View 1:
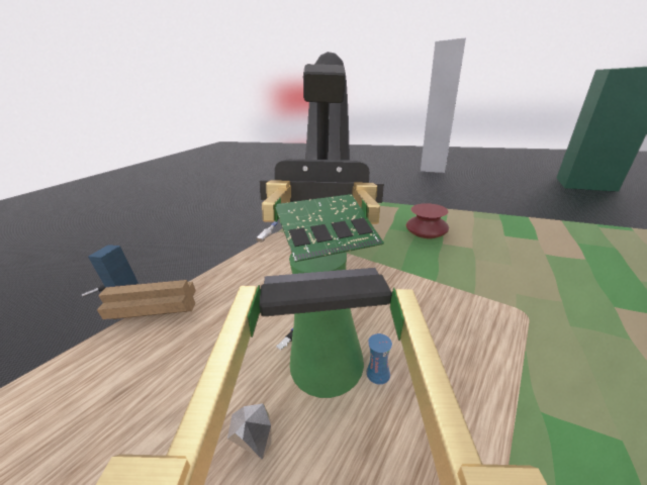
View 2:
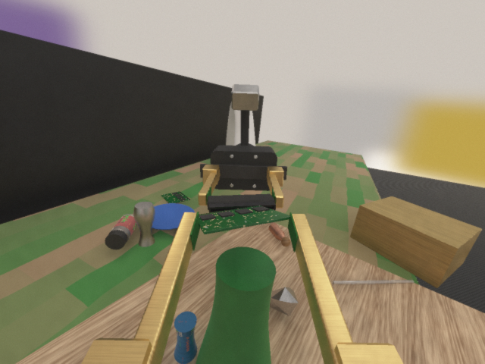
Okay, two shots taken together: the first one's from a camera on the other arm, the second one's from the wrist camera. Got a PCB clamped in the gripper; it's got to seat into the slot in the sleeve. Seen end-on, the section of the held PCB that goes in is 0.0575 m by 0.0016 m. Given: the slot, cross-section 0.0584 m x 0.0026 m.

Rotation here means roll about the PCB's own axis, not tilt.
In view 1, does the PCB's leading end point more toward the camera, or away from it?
Toward

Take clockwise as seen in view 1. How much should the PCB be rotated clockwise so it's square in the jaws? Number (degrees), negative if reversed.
-5

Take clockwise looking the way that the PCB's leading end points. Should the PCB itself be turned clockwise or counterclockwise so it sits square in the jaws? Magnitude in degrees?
5° clockwise

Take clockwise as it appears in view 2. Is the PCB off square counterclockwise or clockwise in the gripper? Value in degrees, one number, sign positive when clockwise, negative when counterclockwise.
-5

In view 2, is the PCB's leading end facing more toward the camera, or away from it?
Away
